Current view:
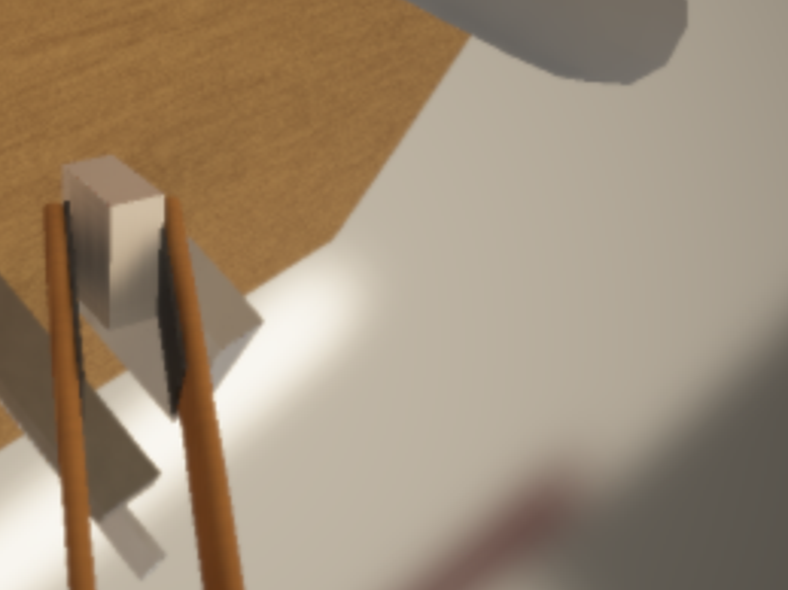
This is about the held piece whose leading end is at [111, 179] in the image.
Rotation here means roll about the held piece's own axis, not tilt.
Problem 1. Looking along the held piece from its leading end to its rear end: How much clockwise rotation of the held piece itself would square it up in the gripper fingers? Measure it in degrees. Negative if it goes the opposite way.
22.9
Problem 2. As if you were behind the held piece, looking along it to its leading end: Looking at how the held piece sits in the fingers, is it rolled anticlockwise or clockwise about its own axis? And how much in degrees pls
clockwise, 22.9 degrees
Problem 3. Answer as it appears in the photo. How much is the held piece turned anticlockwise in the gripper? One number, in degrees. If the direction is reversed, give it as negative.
22.9
